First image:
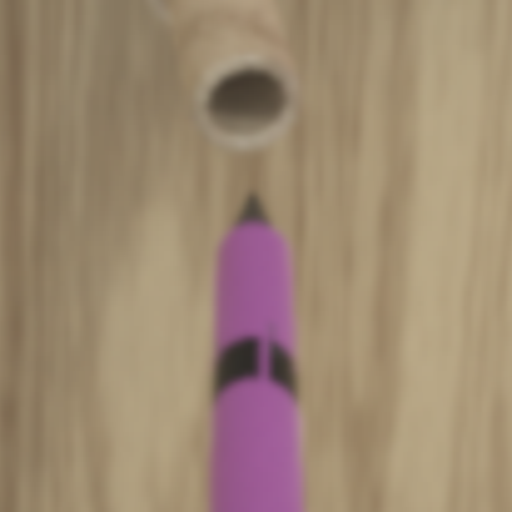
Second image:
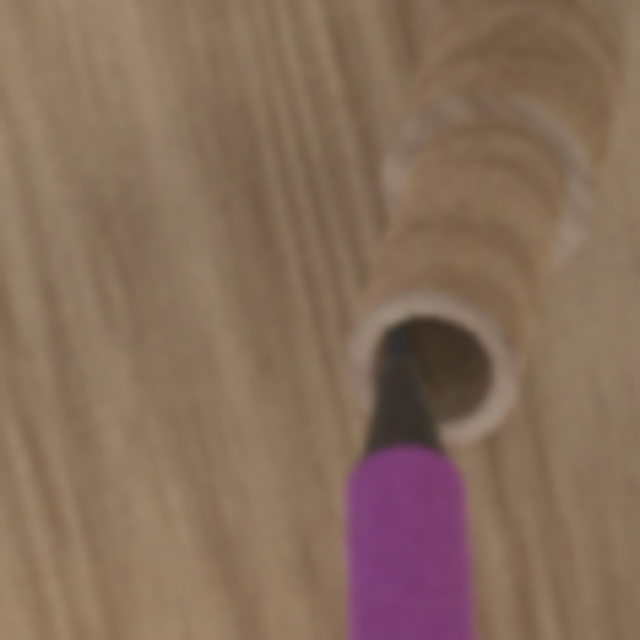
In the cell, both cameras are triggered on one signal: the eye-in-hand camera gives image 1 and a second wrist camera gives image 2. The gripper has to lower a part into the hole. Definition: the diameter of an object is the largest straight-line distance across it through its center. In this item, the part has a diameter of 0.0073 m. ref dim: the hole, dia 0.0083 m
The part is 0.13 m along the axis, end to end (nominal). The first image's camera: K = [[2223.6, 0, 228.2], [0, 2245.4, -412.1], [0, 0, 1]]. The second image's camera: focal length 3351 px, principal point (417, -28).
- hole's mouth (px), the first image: (246, 105)
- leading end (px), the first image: (252, 195)
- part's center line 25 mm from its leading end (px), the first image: (253, 306)
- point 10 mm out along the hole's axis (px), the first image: (262, 162)
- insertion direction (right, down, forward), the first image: [-0.15, -0.35, 0.92]
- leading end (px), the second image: (397, 326)
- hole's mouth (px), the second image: (431, 372)
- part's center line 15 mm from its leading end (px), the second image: (405, 490)
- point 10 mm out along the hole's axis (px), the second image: (405, 452)
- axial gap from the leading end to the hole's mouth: 0.0060 m
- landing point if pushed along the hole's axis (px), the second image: (412, 280)
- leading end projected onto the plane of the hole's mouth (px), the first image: (243, 161)
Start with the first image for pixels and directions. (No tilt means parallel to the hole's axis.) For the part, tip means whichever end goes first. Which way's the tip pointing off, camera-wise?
Away from the camera.
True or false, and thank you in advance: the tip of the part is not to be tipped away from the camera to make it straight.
True
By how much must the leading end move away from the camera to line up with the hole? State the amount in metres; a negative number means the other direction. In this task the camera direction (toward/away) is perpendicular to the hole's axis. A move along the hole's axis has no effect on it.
-0.0066
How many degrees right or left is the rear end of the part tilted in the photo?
5° left.
